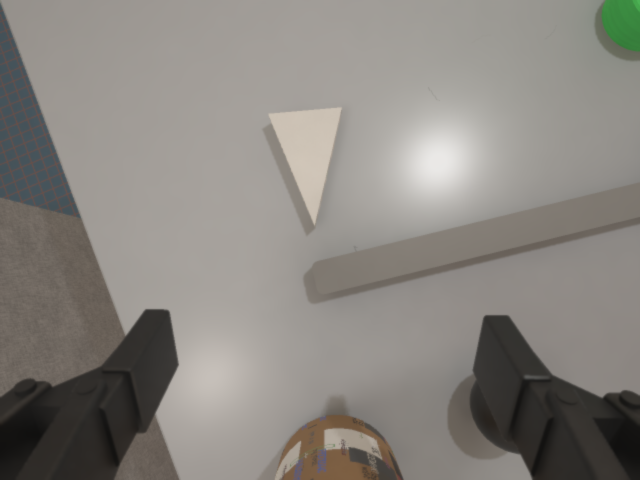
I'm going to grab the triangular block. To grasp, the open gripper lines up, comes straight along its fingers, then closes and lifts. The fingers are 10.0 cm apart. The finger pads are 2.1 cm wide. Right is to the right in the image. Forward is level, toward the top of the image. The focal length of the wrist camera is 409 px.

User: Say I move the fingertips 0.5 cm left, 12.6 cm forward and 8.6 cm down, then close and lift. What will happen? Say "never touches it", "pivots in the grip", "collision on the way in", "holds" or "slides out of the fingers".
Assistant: never touches it

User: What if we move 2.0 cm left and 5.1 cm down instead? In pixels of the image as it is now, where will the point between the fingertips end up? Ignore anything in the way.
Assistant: (281, 324)

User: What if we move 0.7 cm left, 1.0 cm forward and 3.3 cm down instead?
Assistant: (307, 304)
